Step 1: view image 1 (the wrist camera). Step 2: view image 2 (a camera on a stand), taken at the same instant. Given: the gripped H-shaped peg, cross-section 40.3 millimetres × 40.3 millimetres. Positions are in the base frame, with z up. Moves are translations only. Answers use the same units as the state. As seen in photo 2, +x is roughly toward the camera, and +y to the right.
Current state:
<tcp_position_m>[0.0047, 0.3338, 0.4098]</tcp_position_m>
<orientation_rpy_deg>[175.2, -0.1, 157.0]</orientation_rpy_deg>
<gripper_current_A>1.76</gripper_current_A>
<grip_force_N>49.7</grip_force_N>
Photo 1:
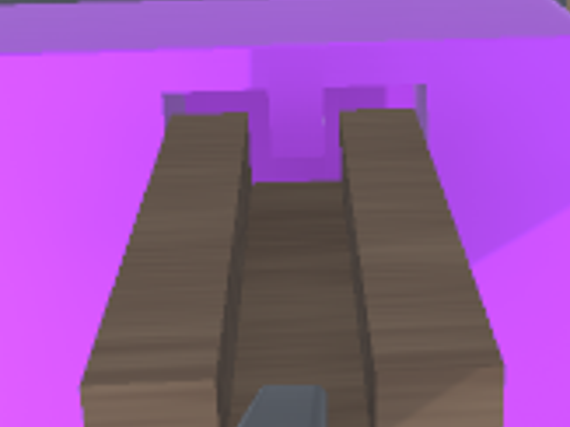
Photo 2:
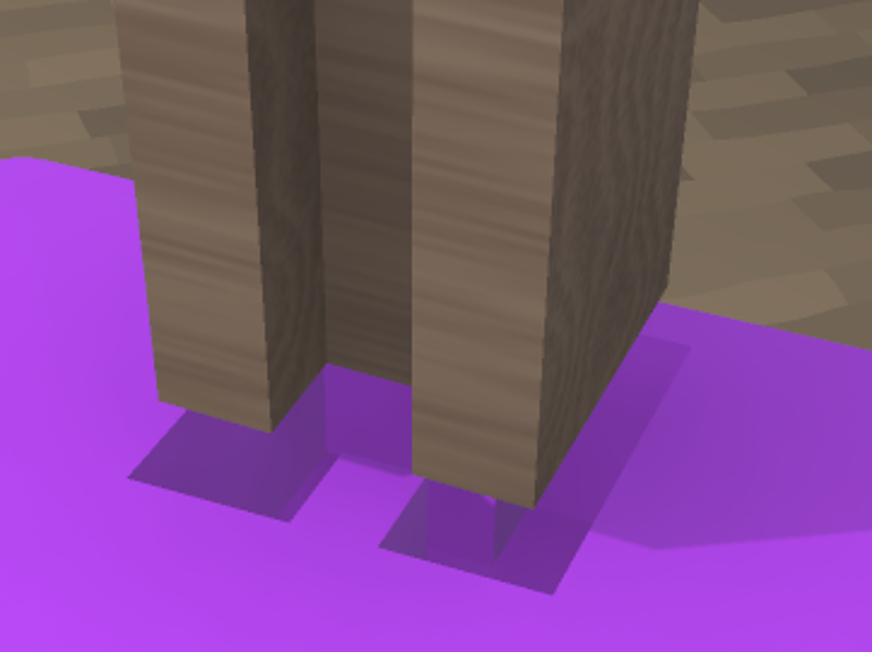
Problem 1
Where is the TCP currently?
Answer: [0.0047, 0.3338, 0.4098]
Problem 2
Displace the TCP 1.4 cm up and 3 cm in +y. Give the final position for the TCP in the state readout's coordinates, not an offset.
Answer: [0.0047, 0.3638, 0.4238]
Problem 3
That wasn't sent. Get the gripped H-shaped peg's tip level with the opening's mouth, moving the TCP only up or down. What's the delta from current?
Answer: [0.0000, 0.0000, -0.0078]
